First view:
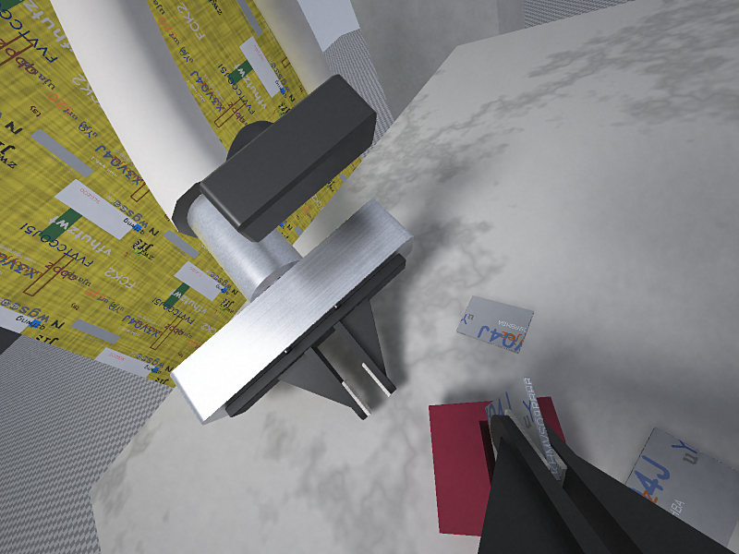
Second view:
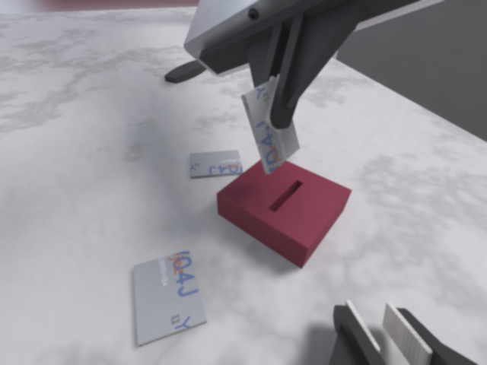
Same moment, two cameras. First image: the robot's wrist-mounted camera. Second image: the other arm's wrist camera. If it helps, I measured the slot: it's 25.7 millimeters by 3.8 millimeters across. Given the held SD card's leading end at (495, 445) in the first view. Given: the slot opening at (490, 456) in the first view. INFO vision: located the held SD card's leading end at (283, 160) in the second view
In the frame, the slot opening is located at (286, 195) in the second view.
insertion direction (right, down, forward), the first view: [0.42, 0.57, 0.71]
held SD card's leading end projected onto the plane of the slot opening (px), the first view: (500, 453)
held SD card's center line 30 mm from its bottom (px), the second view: (264, 90)
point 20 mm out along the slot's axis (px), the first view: (483, 448)
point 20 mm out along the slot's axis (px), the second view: (292, 161)
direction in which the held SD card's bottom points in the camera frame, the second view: [0.32, 0.85, 0.42]
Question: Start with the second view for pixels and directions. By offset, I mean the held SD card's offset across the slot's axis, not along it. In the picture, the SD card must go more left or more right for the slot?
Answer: More right
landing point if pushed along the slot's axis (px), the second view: (279, 192)
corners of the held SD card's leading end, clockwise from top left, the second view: (265, 174), (296, 148), (300, 148), (269, 174)
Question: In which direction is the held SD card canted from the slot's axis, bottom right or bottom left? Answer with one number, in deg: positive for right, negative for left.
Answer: 22.4
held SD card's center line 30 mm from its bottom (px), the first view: (536, 425)
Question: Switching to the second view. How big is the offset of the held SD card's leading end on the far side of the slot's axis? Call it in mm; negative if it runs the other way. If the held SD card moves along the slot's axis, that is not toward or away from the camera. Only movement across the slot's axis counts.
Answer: 0.9
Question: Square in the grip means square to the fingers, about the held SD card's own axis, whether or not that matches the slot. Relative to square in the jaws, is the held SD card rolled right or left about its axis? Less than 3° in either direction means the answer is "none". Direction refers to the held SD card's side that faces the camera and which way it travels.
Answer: none
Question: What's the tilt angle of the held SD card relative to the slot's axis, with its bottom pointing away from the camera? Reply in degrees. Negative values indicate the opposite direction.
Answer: -11.4
